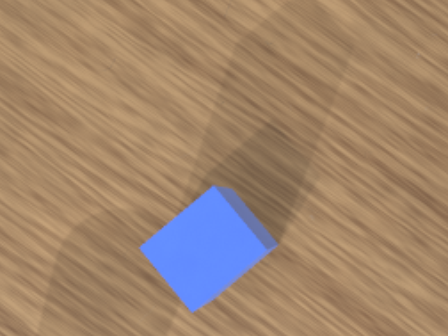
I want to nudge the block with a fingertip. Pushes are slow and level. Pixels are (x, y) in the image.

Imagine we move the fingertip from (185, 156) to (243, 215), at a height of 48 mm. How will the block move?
It slides, and turns clockwise by about 40° (seen from above).
